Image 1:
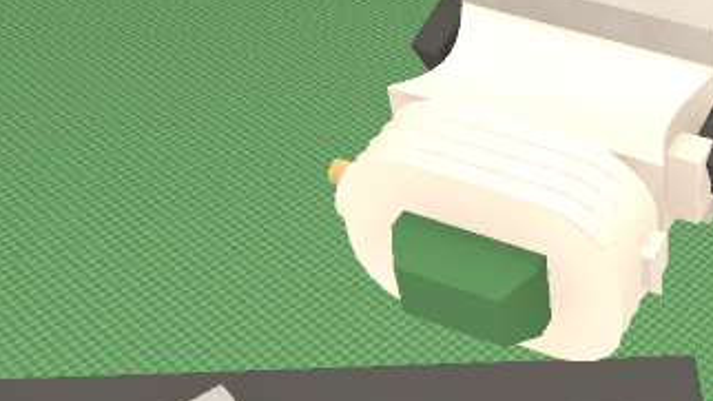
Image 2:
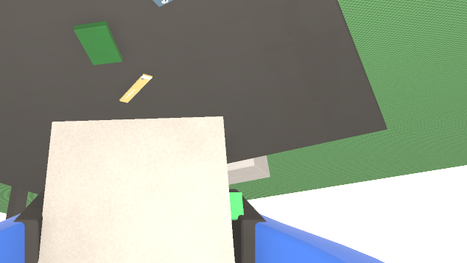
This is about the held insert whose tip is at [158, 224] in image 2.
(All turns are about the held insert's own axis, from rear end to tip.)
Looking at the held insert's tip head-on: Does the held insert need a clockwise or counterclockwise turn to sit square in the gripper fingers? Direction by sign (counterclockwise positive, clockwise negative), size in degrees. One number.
-1
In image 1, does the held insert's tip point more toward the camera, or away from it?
toward
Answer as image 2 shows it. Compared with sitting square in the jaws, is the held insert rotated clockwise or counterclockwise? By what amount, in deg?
clockwise, 1°
